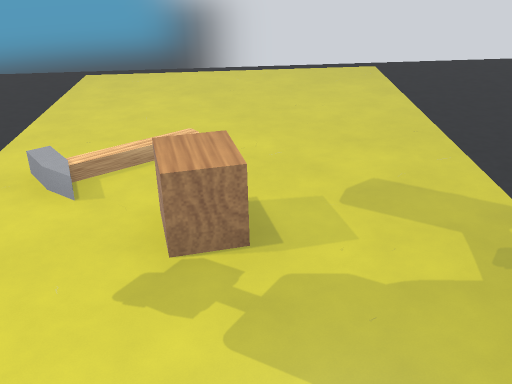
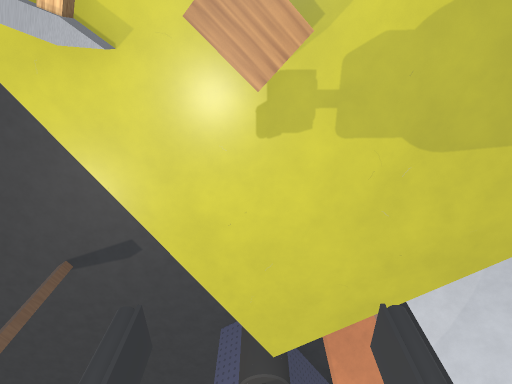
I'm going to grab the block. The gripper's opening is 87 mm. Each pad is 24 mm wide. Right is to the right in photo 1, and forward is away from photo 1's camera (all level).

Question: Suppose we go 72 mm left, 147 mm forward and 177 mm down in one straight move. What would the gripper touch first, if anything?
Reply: Nothing
